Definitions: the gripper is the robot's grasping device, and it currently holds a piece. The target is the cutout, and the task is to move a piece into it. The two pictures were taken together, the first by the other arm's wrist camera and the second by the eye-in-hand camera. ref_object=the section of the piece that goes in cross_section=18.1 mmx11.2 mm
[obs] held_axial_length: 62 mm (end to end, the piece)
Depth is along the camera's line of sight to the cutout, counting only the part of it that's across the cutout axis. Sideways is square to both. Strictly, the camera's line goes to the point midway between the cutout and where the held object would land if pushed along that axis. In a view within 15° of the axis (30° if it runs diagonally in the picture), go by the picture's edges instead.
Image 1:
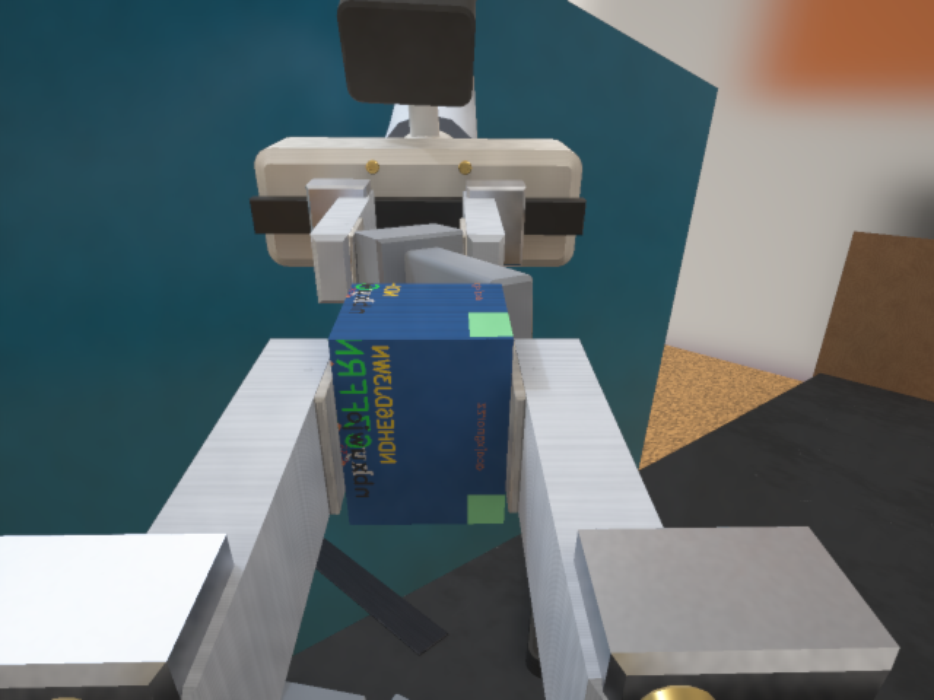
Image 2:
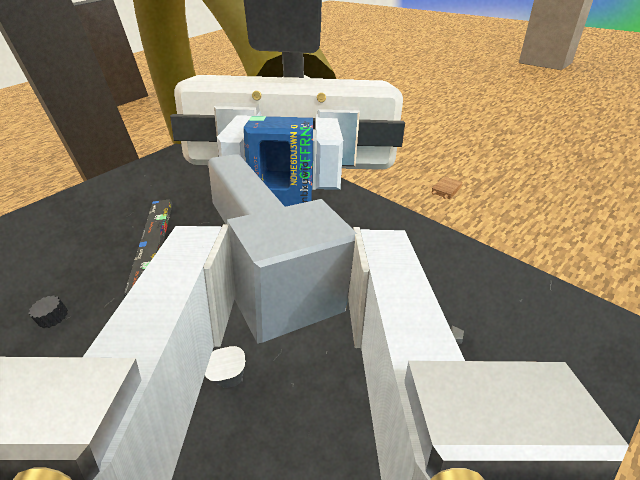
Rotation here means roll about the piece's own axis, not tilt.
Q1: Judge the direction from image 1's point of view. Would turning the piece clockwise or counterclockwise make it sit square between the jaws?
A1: clockwise
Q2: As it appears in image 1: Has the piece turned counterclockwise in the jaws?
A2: yes
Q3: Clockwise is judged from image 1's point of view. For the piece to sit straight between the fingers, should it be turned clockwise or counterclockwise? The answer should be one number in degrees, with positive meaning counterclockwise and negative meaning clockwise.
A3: -2
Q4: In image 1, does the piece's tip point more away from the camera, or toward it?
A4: toward
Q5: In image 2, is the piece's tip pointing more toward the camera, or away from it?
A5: away
